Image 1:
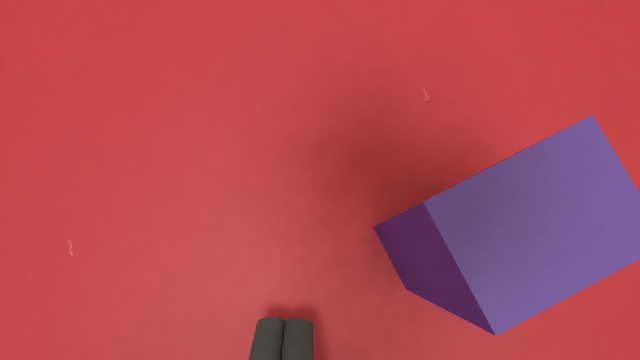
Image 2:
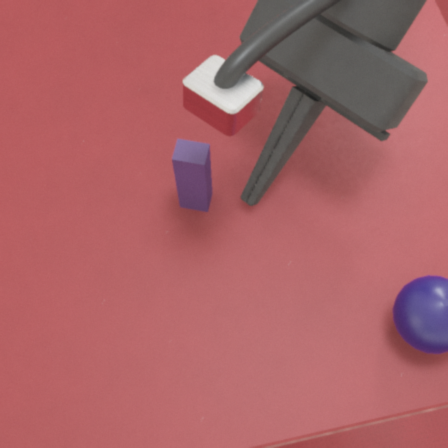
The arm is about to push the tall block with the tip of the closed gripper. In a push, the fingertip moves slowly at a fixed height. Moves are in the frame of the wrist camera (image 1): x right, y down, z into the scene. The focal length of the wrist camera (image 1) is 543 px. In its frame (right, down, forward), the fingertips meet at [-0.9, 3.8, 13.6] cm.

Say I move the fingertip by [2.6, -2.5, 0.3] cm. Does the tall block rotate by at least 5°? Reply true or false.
true

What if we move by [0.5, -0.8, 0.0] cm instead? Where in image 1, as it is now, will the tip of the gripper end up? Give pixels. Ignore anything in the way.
[304, 297]

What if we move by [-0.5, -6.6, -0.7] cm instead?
[265, 59]

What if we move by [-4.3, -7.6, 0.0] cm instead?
[113, 25]

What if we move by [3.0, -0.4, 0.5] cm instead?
[402, 309]

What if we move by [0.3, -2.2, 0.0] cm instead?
[297, 241]
